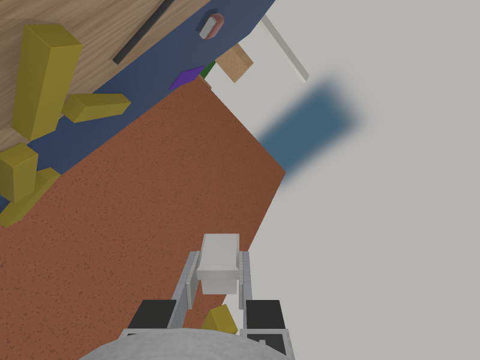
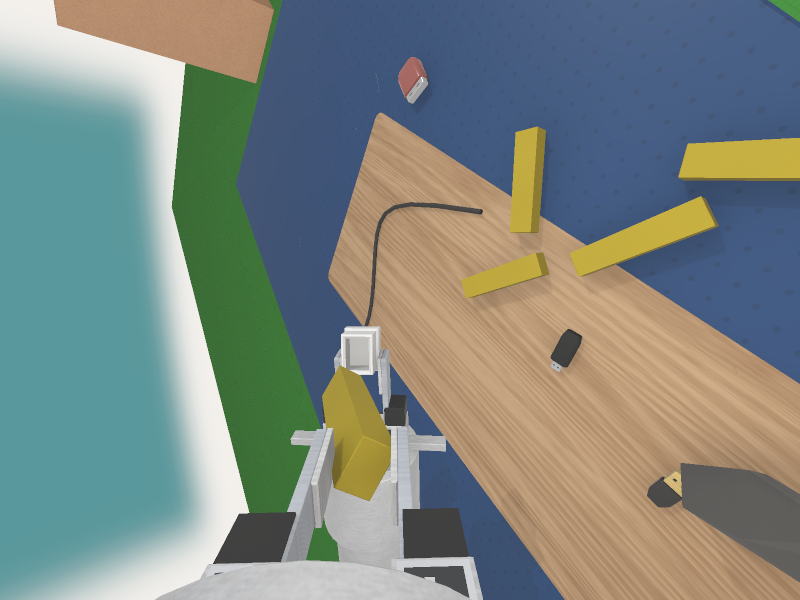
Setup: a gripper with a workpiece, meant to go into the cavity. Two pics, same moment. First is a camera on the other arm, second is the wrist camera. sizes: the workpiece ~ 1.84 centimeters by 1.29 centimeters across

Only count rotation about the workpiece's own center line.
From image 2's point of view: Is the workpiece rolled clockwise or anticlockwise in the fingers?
clockwise
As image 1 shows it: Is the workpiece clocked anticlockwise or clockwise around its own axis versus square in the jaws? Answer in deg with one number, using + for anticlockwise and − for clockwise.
32
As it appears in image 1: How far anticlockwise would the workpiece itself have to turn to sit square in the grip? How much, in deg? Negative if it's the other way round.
-32
